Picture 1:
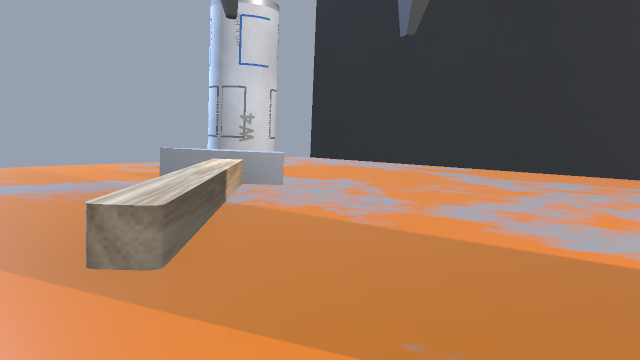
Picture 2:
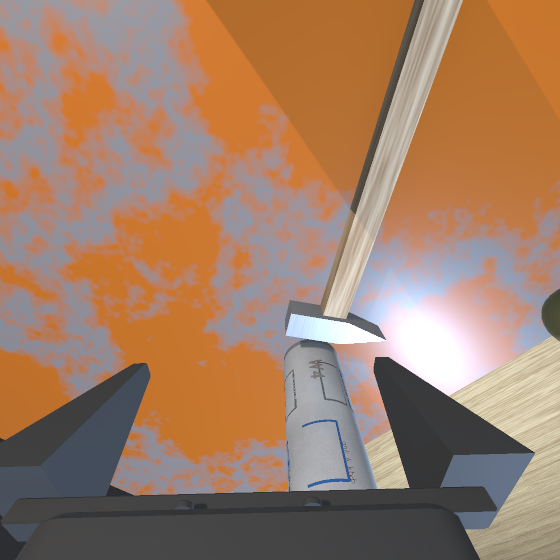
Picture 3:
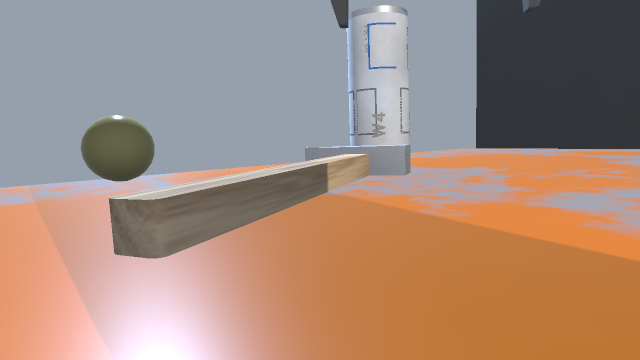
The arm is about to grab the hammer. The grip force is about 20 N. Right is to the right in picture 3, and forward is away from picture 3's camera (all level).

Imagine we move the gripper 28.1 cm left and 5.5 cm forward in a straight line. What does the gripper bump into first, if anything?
Nothing
